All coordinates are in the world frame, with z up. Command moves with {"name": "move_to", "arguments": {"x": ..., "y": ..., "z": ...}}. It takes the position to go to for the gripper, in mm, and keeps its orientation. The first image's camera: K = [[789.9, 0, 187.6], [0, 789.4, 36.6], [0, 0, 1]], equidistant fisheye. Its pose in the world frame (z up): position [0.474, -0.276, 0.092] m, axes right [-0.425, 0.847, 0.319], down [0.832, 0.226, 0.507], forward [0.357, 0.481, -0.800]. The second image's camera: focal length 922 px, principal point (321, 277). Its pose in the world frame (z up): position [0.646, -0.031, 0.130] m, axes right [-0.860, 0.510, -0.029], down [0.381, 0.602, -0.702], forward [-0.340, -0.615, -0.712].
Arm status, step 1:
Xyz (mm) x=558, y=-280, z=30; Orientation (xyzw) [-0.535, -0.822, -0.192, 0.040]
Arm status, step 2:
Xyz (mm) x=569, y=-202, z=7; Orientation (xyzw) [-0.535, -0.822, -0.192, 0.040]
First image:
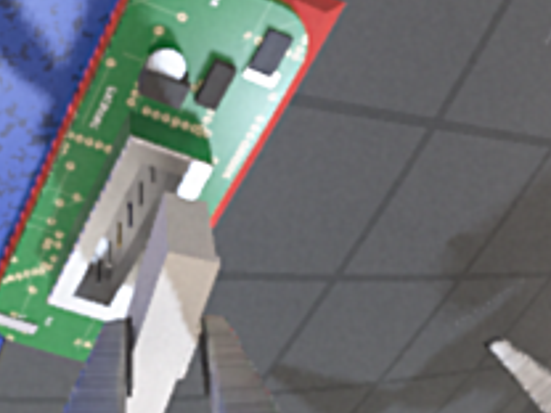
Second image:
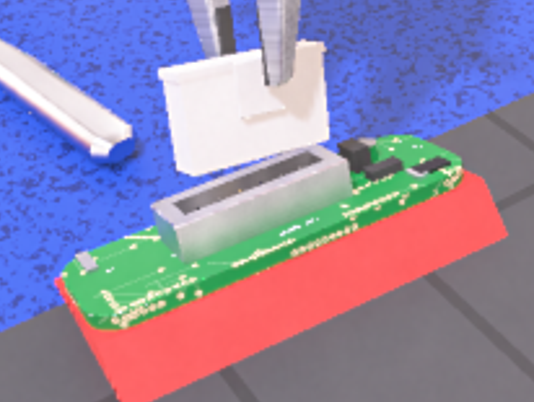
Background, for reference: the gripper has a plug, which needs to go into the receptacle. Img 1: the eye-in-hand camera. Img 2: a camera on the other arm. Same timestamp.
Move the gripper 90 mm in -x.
{"name": "move_to", "arguments": {"x": 479, "y": -202, "z": 7}}
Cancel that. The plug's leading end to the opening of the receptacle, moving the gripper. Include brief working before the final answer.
Now at x=569, y=-202, z=7
Move by x=1, y=-4, z=-11
x: 569 + 1 = 570
y: -202 - 4 = -206
z: 7 - 11 = -4
Answer: {"name": "move_to", "arguments": {"x": 570, "y": -206, "z": -4}}
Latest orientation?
[-0.535, -0.822, -0.192, 0.040]
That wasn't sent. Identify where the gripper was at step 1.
x=558, y=-280, z=30
